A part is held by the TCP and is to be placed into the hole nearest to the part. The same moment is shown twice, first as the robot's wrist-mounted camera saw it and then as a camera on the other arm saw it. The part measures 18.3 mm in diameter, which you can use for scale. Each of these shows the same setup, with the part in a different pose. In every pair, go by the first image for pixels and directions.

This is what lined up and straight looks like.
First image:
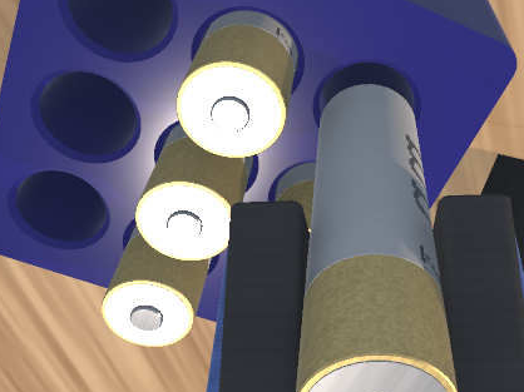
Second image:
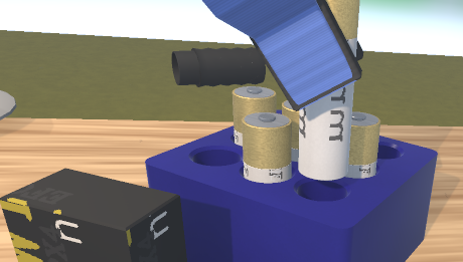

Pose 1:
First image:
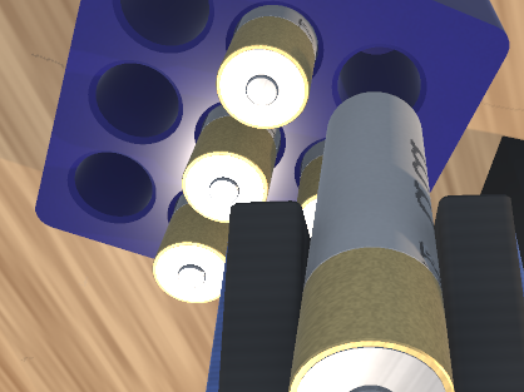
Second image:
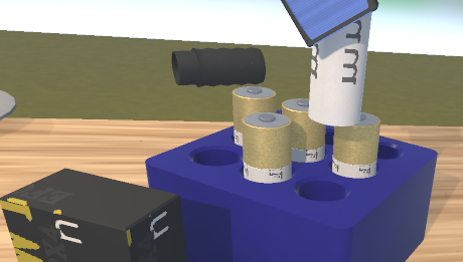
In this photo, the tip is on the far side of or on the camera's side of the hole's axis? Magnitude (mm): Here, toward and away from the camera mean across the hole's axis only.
camera's side, 2.9 mm
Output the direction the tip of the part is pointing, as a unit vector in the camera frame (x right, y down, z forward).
[0.02, -0.47, 0.88]

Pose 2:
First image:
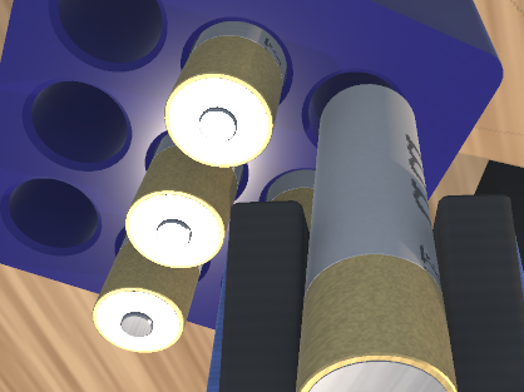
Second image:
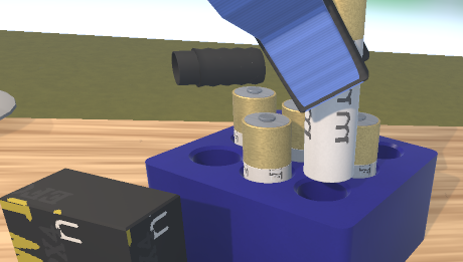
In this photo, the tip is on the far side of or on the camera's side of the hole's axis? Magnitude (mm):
camera's side, 2.2 mm
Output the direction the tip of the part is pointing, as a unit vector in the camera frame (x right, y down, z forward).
[-0.01, -0.51, 0.86]

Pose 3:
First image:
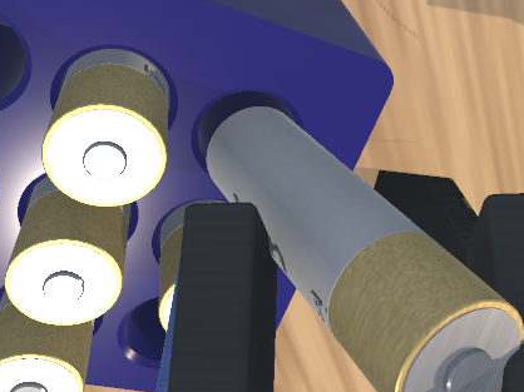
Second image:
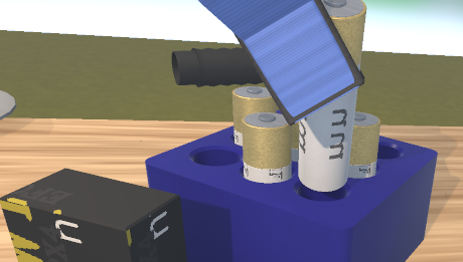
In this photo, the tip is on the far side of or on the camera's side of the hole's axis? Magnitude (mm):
0.0 mm
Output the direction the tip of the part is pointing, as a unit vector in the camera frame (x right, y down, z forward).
[-0.49, -0.38, 0.78]
